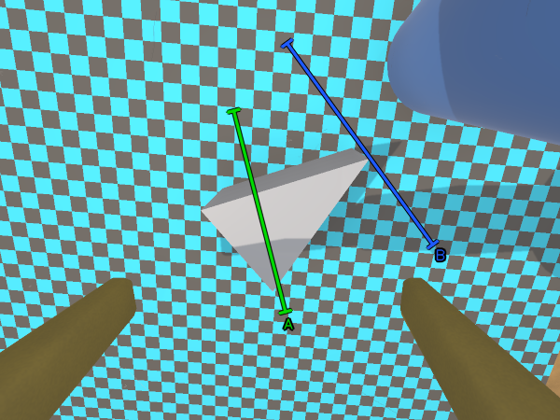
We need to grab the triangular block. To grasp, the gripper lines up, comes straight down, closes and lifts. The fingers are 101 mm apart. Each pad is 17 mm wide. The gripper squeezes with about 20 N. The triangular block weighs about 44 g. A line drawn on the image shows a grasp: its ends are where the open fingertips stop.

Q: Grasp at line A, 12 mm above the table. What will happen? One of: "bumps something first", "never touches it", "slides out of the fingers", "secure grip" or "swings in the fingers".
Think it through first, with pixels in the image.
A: Open fingertips: [233, 110] and [285, 311]
Way in: clear.
The fingers overlap it by 24 mm from their tips.
Width at the pads: 41 mm
Once gripped, the pads press on it head-on.
Weight: about 44 g
Center of mass: [281, 209], 13 mm horizontally from the middle of where it's gripped
The pads can hold that.
Answer: secure grip
